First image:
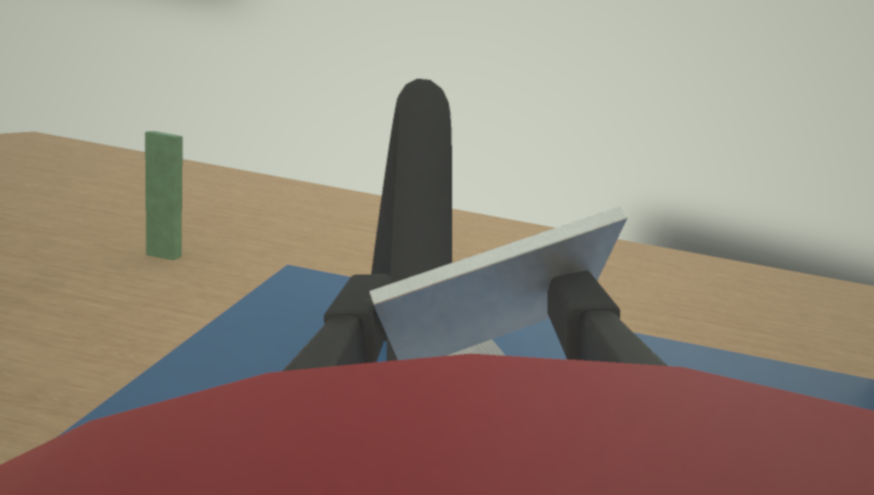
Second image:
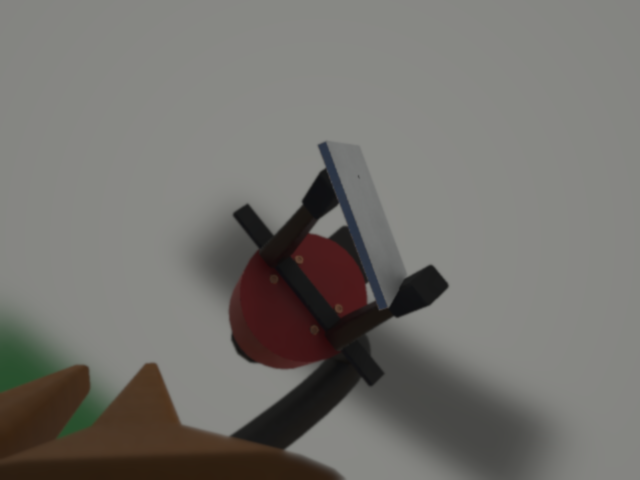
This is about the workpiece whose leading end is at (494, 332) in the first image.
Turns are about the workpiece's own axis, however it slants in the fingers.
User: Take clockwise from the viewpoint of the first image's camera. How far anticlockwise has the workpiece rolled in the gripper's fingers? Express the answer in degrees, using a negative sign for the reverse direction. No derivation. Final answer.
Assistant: 20
